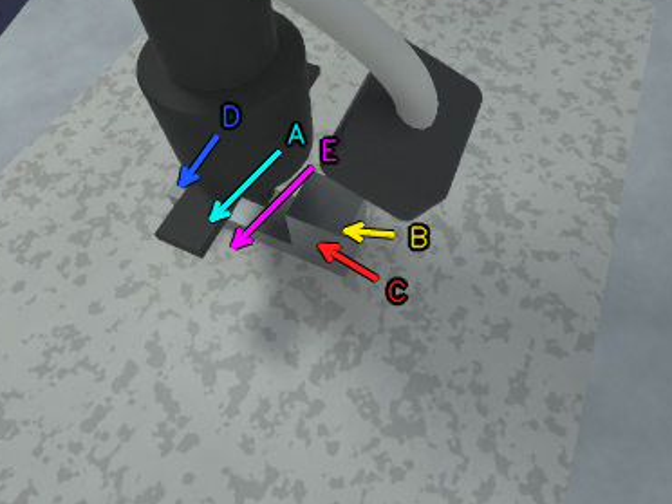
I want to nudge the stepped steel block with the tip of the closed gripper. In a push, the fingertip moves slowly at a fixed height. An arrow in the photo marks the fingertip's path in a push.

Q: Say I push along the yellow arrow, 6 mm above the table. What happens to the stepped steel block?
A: It slides along with almost no turn.
